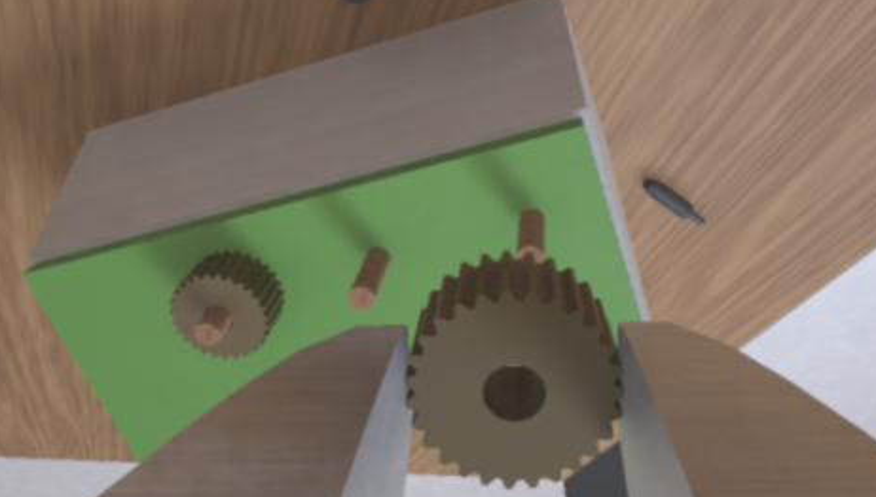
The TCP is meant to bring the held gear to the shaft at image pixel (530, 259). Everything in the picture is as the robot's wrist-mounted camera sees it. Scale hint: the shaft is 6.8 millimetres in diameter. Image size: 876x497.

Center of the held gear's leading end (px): [513, 341]
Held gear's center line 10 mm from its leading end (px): [514, 383]
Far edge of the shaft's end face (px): [529, 271]
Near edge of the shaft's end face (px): [531, 246]
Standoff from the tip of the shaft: 0.0589 m
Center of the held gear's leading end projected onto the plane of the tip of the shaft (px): [525, 165]
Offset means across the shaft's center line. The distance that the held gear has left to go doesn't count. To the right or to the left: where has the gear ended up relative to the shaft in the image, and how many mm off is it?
To the left, 2.3 mm
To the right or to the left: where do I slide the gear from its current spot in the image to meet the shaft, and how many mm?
To the right, 2.3 mm
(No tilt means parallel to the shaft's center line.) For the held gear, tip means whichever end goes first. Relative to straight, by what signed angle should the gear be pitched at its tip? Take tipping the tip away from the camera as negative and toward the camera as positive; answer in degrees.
+9°
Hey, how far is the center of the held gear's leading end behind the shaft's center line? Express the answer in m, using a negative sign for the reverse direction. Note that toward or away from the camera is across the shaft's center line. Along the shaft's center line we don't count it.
-0.0242
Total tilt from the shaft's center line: 9 degrees
